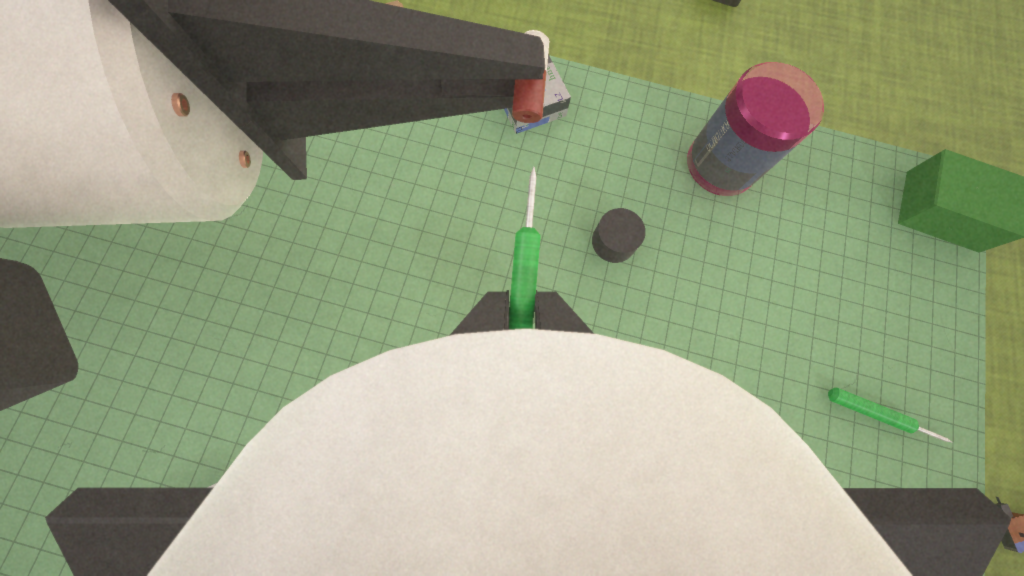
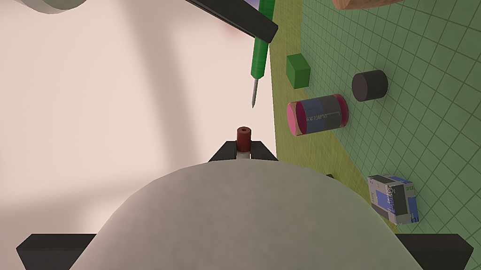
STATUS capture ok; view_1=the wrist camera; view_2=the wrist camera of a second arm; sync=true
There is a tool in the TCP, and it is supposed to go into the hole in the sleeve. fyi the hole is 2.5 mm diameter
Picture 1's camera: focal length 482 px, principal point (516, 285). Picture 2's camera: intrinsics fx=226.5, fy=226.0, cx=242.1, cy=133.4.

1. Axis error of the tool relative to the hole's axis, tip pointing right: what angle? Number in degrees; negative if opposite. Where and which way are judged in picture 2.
-5
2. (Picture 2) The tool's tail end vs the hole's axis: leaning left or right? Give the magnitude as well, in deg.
Right, 5 deg
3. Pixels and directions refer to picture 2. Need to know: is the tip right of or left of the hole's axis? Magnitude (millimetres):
Right, 4.5 mm
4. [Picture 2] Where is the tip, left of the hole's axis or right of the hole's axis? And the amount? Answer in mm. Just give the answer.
Right, 4.5 mm
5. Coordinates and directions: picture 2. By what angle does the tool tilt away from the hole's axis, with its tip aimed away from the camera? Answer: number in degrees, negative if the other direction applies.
-1
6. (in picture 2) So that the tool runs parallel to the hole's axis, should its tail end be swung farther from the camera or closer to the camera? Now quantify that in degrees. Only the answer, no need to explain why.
Closer, 1 deg
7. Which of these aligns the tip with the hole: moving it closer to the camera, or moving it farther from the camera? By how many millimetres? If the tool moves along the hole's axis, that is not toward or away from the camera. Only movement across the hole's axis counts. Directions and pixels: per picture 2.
Closer, 4.1 mm
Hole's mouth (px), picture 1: (527, 117)
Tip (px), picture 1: (533, 166)
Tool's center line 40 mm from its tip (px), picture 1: (522, 303)
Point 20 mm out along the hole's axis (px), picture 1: (520, 185)
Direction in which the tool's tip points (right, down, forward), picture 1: [0.08, -1.00, 0.01]
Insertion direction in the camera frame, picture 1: [0.09, -0.99, 0.09]
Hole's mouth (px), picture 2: (244, 129)
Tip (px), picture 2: (252, 108)
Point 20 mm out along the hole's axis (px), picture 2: (245, 98)
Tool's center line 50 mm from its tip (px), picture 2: (265, 12)
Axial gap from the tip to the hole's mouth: 12.4 mm
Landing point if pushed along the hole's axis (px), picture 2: (251, 126)
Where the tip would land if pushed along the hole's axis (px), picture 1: (537, 125)
